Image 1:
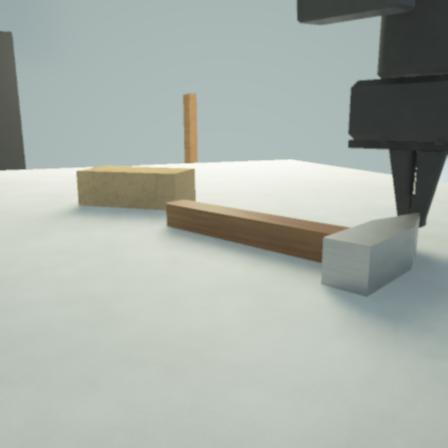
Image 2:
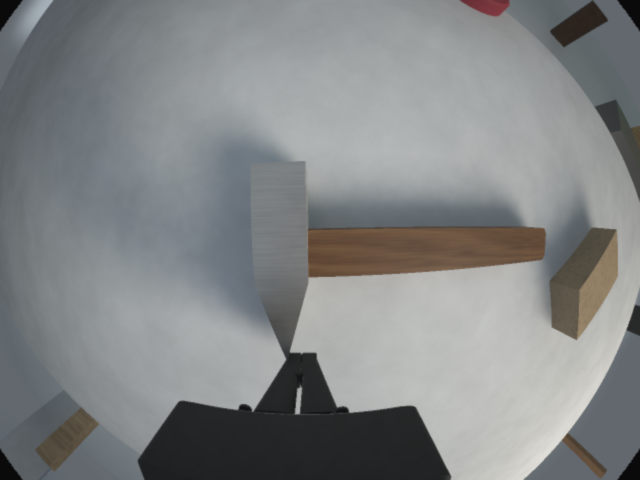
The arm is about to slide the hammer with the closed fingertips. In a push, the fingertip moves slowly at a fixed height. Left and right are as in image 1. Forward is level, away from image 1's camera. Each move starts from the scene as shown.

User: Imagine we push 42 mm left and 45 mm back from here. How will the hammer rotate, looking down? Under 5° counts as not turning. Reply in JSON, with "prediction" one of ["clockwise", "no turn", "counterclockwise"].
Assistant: {"prediction": "clockwise"}

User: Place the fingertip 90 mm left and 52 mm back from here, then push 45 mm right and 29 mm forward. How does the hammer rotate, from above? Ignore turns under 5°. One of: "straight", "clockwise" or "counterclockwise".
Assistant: clockwise

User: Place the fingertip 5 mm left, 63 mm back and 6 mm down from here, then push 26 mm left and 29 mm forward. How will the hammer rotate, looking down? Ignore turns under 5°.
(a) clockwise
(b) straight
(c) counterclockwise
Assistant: c

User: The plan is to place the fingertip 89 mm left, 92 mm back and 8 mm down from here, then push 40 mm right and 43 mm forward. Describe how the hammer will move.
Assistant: It slides along with almost no turn.

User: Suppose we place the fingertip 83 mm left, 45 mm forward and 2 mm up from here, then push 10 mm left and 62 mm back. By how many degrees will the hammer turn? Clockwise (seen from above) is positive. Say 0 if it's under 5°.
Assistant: -27

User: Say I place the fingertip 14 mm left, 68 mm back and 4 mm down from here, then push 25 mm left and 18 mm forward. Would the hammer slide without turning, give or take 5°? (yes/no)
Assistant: yes

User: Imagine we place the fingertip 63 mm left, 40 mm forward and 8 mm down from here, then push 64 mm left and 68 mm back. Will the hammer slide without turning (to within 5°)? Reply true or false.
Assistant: false

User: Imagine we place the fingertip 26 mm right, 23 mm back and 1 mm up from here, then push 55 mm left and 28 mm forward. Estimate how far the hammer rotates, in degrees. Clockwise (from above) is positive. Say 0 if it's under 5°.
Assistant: -33

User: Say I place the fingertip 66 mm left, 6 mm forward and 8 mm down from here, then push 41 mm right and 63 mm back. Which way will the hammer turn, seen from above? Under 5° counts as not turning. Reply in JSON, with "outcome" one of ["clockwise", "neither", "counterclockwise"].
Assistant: {"outcome": "clockwise"}
